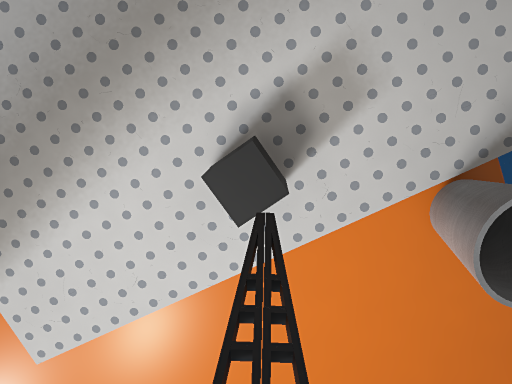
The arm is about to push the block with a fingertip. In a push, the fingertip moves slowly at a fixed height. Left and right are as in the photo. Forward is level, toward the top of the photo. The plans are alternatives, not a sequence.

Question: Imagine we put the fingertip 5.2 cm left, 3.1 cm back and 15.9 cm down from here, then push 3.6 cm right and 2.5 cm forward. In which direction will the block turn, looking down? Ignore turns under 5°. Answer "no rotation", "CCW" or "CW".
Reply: CW

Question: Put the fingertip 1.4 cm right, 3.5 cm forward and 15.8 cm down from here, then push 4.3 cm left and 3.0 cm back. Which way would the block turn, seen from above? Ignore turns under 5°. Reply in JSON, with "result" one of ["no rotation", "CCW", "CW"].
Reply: {"result": "CCW"}

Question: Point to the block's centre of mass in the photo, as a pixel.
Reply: (247, 178)

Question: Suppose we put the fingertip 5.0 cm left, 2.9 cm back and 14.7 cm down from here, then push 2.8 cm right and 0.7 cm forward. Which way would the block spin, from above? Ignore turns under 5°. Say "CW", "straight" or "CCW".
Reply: CCW

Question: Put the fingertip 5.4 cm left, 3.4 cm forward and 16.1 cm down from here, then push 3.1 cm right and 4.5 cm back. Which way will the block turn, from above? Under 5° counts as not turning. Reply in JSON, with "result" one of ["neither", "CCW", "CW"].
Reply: {"result": "CCW"}

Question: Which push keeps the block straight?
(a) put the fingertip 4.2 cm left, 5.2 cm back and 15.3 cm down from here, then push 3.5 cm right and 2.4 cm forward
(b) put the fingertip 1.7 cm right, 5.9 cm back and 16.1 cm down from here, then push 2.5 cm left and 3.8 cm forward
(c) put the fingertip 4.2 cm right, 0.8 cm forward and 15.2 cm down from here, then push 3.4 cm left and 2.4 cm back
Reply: (b)

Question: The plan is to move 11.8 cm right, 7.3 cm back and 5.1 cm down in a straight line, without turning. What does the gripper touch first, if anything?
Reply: Nothing

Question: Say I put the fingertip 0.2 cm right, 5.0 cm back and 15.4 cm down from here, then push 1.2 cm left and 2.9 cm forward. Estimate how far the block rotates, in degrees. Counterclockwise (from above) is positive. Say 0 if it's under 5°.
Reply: 0

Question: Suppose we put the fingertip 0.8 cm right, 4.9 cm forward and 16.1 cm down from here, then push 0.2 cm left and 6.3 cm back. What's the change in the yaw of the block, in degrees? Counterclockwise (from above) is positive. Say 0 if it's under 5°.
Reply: -32

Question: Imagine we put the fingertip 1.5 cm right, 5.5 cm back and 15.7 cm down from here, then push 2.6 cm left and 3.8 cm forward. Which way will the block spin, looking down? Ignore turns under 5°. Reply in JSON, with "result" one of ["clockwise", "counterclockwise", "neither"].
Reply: {"result": "neither"}

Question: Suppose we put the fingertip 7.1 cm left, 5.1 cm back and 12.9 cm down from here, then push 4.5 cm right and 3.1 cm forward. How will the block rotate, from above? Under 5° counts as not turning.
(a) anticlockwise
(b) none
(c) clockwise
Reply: b

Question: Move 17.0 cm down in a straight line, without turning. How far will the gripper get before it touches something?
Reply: About 11.5 cm

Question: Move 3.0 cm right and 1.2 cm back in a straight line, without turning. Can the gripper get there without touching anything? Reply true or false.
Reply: true

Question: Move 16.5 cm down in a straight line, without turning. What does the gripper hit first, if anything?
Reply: The block

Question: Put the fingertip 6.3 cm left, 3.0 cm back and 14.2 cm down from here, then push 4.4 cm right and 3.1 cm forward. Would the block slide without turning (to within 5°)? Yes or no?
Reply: No

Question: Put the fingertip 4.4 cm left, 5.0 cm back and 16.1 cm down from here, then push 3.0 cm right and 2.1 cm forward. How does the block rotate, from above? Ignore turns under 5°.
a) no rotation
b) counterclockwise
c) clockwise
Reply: b

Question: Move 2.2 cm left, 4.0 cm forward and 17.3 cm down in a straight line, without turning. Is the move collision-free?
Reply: No

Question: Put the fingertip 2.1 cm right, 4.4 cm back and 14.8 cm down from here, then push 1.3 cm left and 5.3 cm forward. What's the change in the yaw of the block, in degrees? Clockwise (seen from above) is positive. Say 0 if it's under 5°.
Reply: -44
